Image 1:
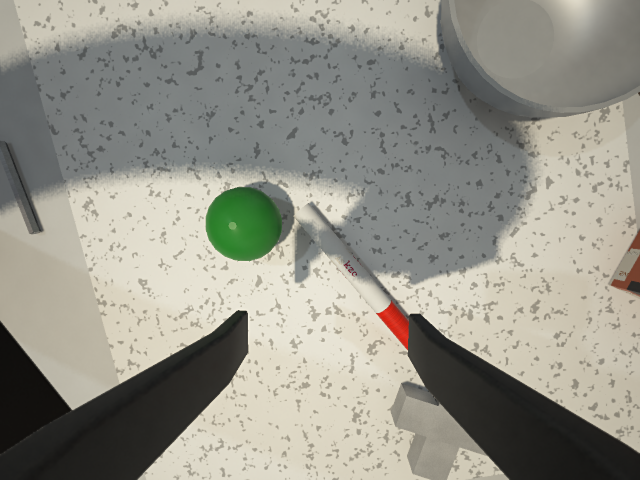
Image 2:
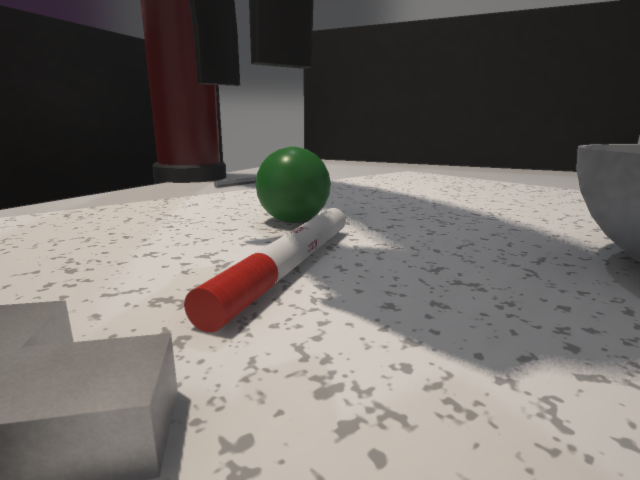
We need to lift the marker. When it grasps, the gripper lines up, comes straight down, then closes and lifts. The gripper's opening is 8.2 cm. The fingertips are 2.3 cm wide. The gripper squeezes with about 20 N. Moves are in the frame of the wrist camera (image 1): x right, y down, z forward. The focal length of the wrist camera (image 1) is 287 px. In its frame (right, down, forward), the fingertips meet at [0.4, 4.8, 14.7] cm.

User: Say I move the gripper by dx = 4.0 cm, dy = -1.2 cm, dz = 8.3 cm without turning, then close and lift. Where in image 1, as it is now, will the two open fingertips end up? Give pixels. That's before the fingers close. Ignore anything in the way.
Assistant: [323, 284] and [426, 286]

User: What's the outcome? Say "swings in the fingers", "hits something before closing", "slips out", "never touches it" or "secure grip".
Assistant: secure grip

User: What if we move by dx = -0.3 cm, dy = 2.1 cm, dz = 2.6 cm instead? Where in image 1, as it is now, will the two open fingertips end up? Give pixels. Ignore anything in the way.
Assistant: [253, 353] and [389, 357]

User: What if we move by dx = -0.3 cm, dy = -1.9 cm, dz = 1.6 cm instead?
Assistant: [249, 290] and [394, 292]

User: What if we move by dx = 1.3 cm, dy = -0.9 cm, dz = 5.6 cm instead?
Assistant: [285, 295] and [401, 296]

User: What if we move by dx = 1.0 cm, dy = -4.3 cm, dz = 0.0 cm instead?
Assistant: [268, 248] and [428, 250]
